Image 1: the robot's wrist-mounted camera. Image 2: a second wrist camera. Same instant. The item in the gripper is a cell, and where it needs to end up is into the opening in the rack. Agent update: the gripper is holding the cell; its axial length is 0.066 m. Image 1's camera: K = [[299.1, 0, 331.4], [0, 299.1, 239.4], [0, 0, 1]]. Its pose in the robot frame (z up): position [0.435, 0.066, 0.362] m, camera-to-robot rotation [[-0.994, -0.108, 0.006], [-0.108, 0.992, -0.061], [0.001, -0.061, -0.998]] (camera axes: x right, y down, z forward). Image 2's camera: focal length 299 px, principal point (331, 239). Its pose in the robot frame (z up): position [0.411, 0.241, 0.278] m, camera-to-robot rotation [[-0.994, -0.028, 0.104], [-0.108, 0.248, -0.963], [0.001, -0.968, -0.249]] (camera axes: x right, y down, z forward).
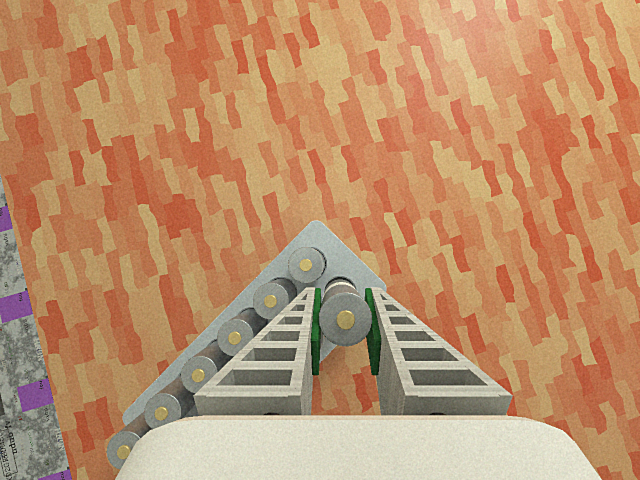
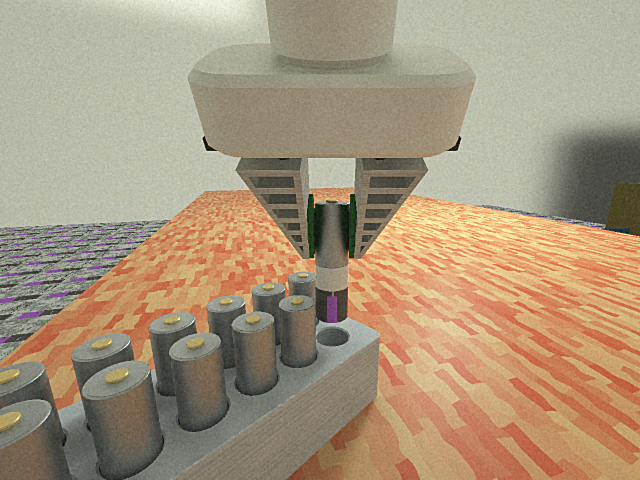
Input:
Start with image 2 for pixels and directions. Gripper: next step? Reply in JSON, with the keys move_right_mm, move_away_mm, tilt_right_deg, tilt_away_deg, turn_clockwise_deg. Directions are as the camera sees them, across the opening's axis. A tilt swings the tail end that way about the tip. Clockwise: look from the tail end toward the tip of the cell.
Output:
{"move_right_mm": 0.3, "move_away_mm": 0.0, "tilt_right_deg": 0, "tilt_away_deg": 0, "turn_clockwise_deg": 0}
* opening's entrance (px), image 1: (339, 293)
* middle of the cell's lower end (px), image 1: (340, 295)
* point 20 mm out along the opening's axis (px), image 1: (340, 297)
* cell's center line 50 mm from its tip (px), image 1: (343, 311)
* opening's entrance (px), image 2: (332, 335)
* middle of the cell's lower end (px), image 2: (331, 315)
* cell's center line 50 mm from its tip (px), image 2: (331, 230)
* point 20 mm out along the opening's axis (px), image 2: (332, 304)
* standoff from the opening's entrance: 13.2 mm
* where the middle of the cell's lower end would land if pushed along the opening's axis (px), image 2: (331, 335)
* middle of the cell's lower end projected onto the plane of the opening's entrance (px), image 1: (339, 293)
